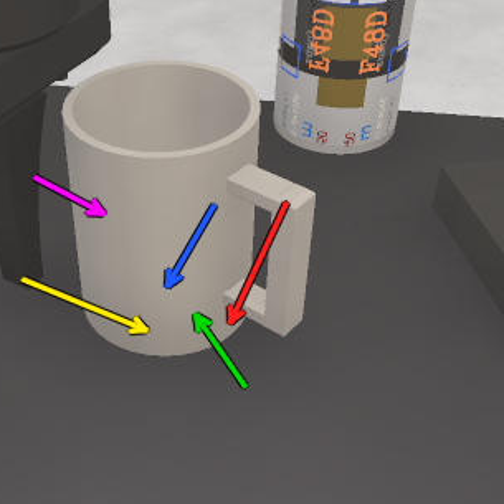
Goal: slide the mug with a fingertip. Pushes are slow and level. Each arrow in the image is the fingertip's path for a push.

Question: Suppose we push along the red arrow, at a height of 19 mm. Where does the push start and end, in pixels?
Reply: From (286, 203) to (230, 321)

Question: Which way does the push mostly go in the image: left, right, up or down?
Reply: down

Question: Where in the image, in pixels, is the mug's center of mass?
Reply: (176, 226)

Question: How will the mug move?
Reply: It slides, and turns clockwise by about 35° (seen from above).
